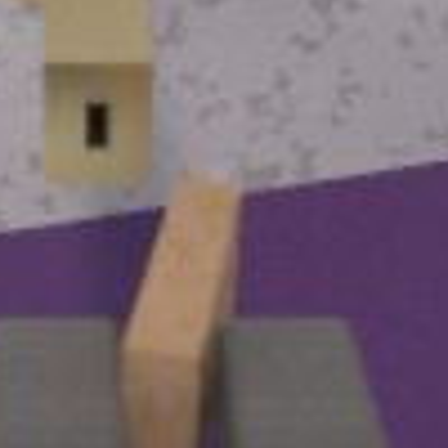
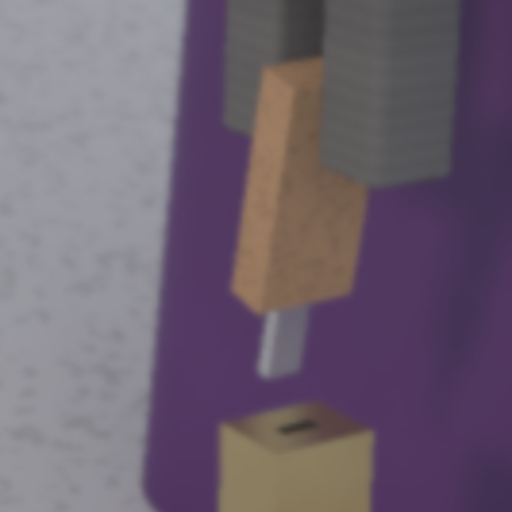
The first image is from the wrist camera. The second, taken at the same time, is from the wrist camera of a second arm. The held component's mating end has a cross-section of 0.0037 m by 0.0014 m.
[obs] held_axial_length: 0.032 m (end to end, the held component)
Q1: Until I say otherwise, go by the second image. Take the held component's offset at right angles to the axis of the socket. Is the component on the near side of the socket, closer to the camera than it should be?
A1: No
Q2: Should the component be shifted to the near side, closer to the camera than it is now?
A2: Yes
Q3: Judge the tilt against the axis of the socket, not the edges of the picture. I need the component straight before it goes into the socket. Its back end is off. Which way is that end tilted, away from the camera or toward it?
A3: Toward the camera.
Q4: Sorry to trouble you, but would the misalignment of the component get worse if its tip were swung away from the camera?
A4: Yes
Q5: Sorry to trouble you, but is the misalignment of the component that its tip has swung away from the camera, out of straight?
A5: Yes
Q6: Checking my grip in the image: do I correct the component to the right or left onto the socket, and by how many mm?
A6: Right, 2.0 mm
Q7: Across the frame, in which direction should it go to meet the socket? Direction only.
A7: right
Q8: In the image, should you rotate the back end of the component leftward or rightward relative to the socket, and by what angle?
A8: Leftward, 6°
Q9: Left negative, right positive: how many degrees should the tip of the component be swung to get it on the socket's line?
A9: 6°
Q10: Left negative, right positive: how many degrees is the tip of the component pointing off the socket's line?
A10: -6°
